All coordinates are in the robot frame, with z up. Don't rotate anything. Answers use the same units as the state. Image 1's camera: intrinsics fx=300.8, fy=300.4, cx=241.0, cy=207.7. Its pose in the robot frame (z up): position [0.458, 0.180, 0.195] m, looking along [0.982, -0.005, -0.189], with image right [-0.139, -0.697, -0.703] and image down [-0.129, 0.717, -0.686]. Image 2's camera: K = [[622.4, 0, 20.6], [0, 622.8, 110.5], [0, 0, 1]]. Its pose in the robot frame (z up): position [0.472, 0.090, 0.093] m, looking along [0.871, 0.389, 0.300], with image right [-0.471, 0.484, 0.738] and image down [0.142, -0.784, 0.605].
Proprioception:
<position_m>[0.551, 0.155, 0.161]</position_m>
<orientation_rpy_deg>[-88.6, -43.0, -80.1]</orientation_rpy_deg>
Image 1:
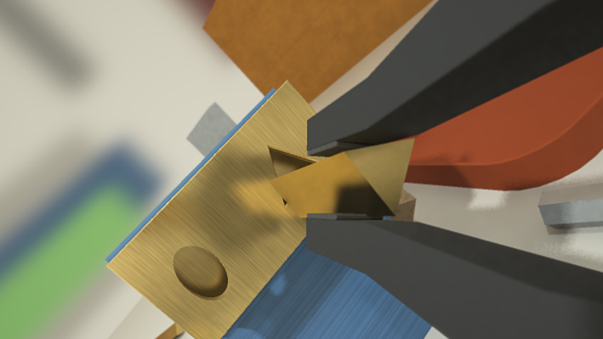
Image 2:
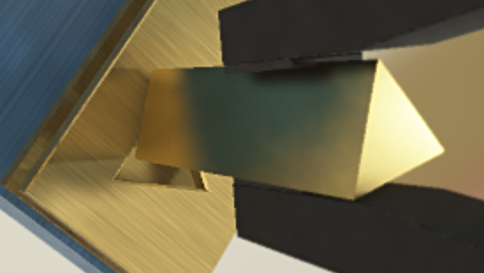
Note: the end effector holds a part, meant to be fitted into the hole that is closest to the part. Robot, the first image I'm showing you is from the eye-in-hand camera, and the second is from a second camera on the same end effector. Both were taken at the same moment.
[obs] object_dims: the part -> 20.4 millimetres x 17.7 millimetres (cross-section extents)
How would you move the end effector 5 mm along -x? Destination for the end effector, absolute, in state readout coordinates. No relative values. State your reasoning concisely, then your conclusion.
Now at [0.551, 0.155, 0.161]
Move by [-0.005, 0.000, 0.000]
x: 0.551 - 0.005 = 0.546
y: 0.155 + 0.000 = 0.155
z: 0.161 + 0.000 = 0.161
=> [0.546, 0.155, 0.161]
